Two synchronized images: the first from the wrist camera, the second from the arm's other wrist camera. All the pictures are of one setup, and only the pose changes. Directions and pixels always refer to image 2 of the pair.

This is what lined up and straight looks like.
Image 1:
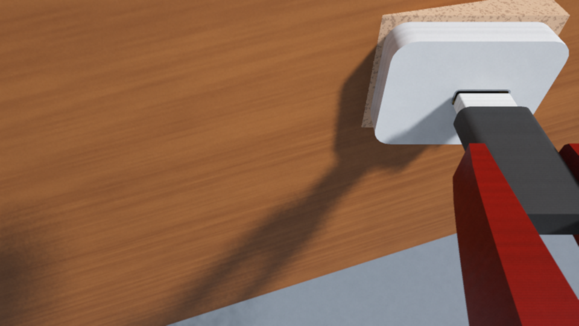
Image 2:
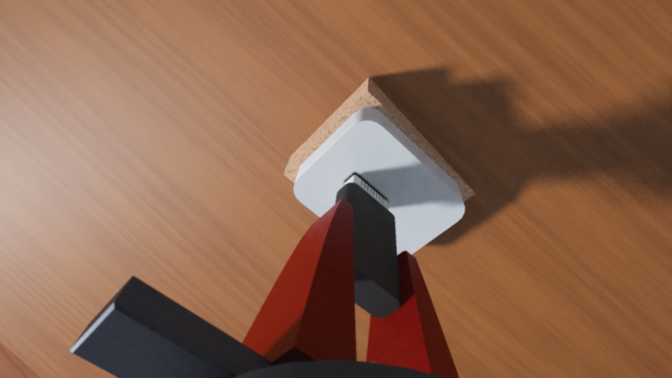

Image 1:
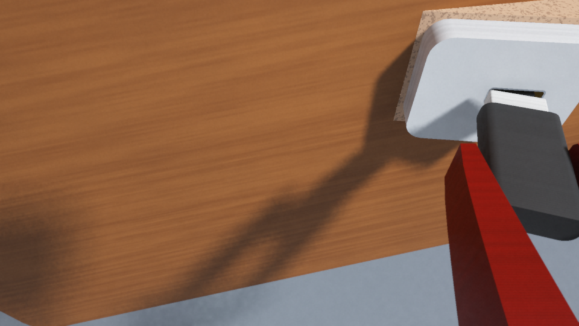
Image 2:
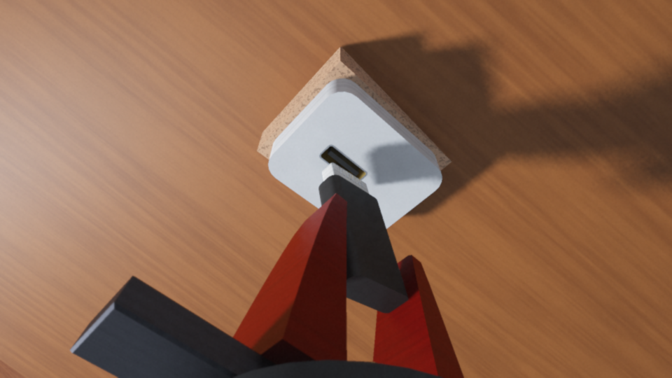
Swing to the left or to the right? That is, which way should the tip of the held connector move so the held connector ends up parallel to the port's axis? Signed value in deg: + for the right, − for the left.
8

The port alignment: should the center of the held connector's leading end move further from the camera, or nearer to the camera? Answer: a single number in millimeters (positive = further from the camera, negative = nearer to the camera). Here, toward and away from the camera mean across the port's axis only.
-2.7

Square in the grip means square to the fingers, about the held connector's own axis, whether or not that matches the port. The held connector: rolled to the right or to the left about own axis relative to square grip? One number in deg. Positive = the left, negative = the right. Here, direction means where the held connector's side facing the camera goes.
0
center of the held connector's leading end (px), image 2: (344, 178)

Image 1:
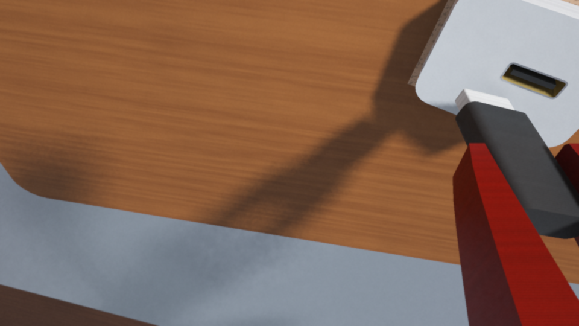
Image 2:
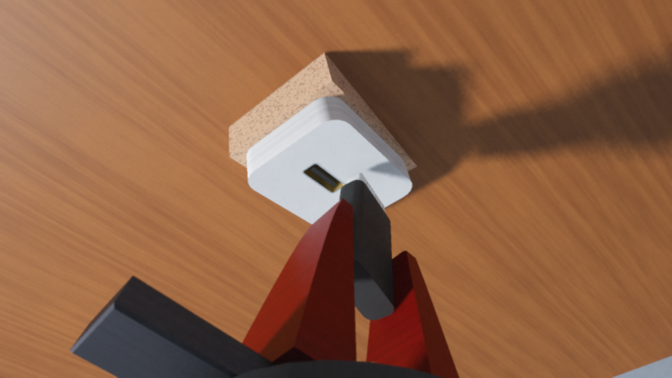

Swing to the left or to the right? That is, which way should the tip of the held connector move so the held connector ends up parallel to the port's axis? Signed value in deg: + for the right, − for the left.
-11

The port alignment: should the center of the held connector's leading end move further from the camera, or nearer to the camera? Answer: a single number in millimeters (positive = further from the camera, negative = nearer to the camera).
-5.9

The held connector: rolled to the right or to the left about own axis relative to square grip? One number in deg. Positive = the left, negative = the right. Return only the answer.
-15
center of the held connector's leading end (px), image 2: (366, 193)
